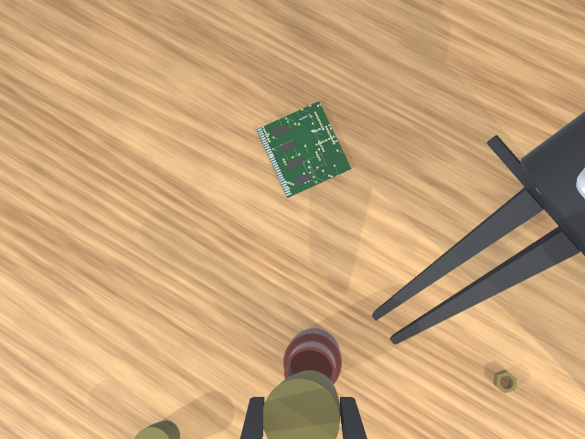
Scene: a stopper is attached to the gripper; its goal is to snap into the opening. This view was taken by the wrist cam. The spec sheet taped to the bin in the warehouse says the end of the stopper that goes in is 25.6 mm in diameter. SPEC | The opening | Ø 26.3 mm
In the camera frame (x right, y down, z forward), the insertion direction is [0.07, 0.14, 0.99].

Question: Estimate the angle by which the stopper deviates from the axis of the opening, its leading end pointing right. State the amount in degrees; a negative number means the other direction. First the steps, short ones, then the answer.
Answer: Leading end at (310, 398)
20 mm back along its center line: (303, 412)
If it were straight, that would be at (308, 410)
The difference has a component of 5.0 px left
At about 2.77 px/mm, that's 5.0 / 2.77 = 1.8 mm
Its tail end leans asin(1.8 / 20) = 5° that way, so its leading end points right
Answer: 5
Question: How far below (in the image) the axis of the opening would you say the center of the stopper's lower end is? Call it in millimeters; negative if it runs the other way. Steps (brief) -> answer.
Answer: Leading end at (310, 398), opening at (309, 373)
Gap along the axis ≈ 81.1 mm
Pushed straight in, it lands at (316, 366)
Its miss has a component of 7.3 px up in the image
Scale that way ≈ 1.83 px/mm
Offset = 7.3 / 1.83 = 4.0 mm
Answer: -4.0
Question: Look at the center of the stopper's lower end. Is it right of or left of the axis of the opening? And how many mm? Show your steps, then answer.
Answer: Leading end at (310, 398), opening at (309, 373)
Gap along the axis ≈ 81.1 mm
Pushed straight in, it lands at (316, 366)
Its miss has a component of 6.2 px right
Scale that way ≈ 1.77 px/mm
Offset = 6.2 / 1.77 = 3.5 mm
Answer: 3.5 mm right
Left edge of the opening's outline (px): (286, 373)
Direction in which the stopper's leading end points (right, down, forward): [0.16, 0.10, 0.98]
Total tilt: 6°
